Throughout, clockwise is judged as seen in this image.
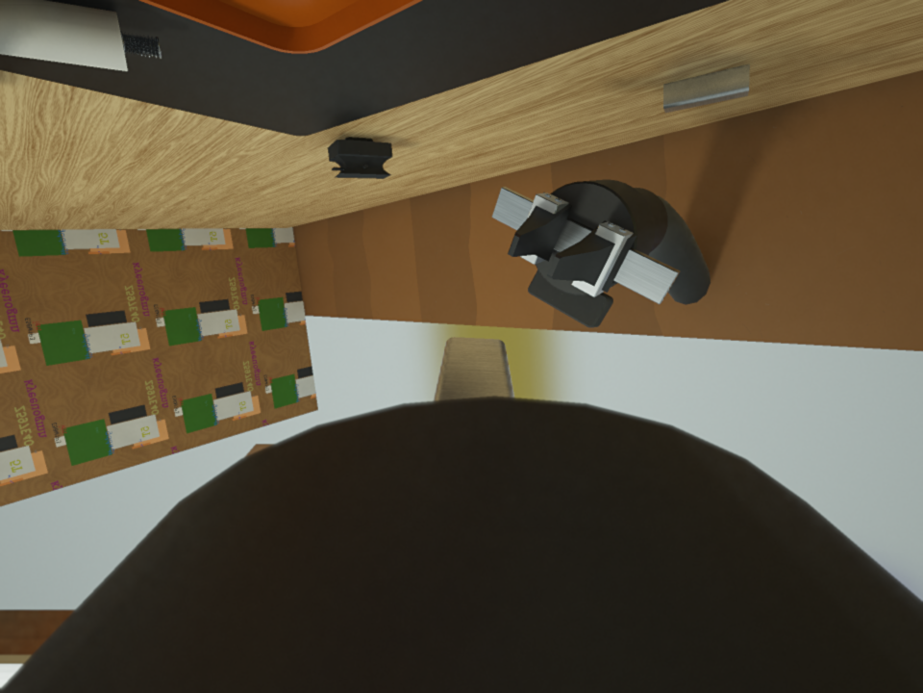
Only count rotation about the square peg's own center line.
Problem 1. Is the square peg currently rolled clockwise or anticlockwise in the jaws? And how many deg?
clockwise, 2°
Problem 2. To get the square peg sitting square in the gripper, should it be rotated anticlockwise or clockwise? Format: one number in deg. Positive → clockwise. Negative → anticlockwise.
-2
